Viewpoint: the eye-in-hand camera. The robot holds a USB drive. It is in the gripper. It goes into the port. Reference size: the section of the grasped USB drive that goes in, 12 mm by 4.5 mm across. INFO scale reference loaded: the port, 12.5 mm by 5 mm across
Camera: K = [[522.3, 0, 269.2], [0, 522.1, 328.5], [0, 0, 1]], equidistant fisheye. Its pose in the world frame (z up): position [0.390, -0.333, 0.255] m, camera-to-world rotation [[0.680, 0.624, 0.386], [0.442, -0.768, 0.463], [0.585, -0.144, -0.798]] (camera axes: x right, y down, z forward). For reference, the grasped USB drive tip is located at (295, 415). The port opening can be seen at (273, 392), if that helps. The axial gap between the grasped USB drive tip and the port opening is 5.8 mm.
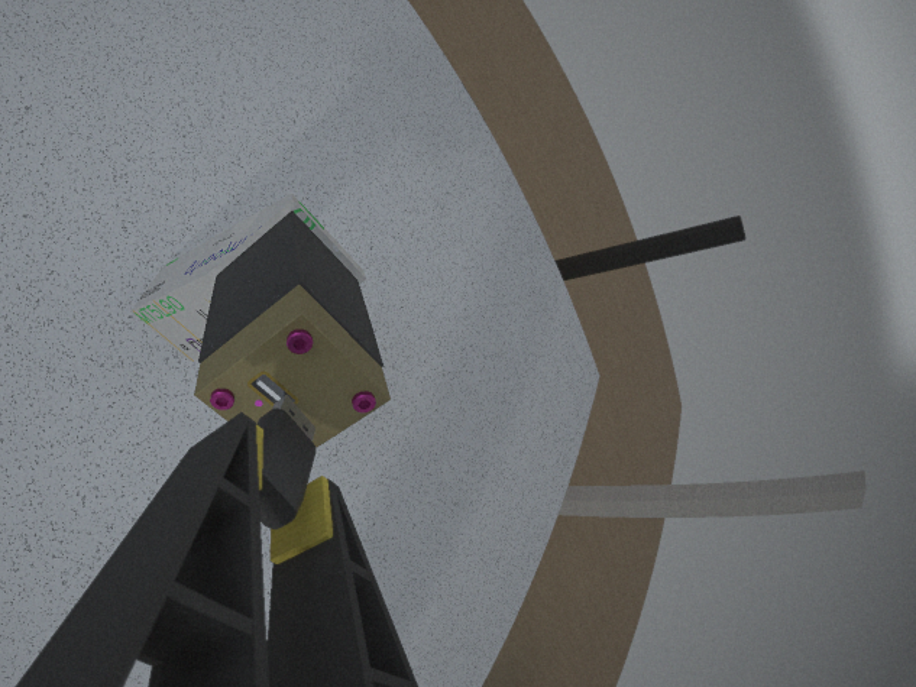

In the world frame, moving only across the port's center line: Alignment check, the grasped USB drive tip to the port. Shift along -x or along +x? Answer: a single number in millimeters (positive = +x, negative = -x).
-6.2
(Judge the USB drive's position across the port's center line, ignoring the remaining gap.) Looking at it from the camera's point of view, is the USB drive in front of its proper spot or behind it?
behind
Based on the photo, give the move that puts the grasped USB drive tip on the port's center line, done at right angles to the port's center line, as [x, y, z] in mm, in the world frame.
[-6.2, -1.2, -1.7]
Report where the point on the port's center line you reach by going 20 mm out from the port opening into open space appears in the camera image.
(273, 445)
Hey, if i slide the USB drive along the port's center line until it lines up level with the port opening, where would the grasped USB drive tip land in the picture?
(294, 401)
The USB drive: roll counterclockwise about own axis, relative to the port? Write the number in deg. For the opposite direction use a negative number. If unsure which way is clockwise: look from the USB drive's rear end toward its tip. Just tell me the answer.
0
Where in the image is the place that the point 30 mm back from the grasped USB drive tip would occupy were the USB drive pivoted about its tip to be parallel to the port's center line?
(299, 506)
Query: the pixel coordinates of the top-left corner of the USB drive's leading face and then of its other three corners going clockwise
(274, 403), (287, 394), (316, 428), (303, 437)
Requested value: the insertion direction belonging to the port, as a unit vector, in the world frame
[0.00, 0.80, -0.60]
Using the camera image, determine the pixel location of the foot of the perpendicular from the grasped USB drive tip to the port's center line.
(273, 406)
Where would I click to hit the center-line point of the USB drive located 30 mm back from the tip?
(272, 474)
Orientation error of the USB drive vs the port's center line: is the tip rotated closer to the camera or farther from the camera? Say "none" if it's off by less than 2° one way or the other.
Farther
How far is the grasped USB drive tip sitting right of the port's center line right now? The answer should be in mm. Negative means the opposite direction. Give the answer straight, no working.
5.6
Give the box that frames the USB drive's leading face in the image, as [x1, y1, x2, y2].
[274, 394, 316, 437]
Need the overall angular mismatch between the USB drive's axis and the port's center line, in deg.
20°
